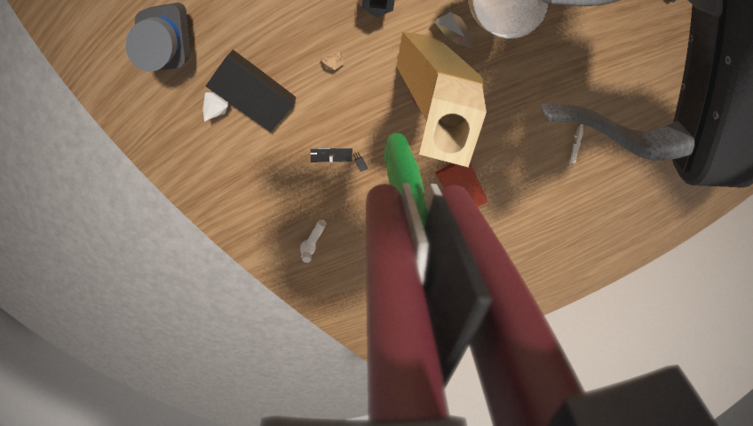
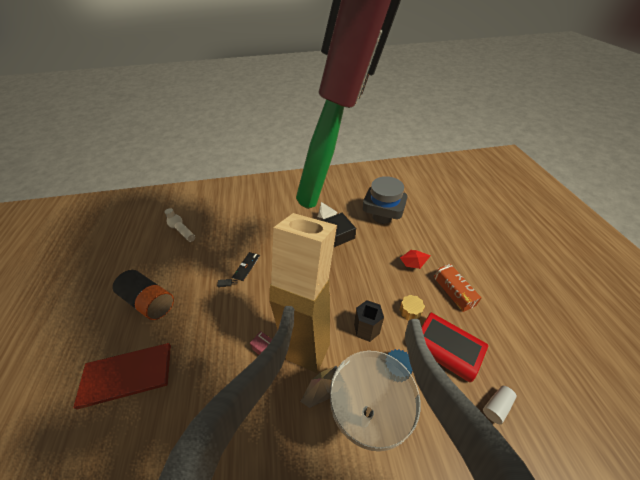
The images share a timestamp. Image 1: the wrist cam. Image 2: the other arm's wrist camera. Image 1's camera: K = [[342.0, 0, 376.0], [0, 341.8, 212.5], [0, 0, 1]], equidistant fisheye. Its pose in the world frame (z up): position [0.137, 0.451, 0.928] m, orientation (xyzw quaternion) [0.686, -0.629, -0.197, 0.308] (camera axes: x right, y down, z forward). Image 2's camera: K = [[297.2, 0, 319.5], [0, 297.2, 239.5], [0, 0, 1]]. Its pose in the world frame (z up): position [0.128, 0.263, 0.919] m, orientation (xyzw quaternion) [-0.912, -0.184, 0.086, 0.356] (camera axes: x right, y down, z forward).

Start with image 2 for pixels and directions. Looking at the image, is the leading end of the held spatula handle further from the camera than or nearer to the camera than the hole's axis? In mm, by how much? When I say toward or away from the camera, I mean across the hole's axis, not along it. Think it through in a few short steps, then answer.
Image 2: leading end at (305, 204), hole at (306, 226)
Image 1: leading end at (394, 146), hole at (451, 133)
Let g be the gap along the axis, d the offset away from image 2's camera, and s the offset to the right in image 2
s ≈ -2.1 mm
In image 2 it looks 15.8 mm out along the axis: 0.9 g + 0.44 d = 15.8
In image 1 it looks -28.9 mm across the axis (right is positive): -0.97 d - 0.23 s = -28.9
Solving: g = 2.7 mm, d = 30.3 mm
Final answer: Further, 30.3 mm
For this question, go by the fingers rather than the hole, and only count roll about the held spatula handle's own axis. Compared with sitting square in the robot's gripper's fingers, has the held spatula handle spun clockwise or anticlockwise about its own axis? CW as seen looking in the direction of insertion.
Clockwise
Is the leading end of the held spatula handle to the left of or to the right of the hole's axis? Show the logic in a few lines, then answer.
Leading end at (305, 204), hole at (306, 226)
Gap along the axis ≈ 2.7 mm
Pushed straight in, it lands at (304, 208)
Its miss has a component of 3.1 px to the left
Scale that way ≈ 1.43 px/mm
Offset = 3.1 / 1.43 = 2.2 mm
Final answer: Left
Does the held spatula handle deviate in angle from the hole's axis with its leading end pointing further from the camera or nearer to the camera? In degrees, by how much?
Further, 18°
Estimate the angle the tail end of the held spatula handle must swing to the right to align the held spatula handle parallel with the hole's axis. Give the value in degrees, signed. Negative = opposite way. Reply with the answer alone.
-9
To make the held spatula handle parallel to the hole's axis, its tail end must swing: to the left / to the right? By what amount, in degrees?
Left, 9°
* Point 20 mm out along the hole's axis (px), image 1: (449, 152)
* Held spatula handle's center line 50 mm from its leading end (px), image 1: (405, 181)
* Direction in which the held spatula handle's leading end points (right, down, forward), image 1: [-0.03, -0.45, 0.89]
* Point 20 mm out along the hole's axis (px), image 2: (308, 197)
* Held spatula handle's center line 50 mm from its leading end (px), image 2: (322, 144)
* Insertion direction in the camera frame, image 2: [-0.11, 0.87, 0.48]
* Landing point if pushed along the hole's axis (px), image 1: (395, 143)
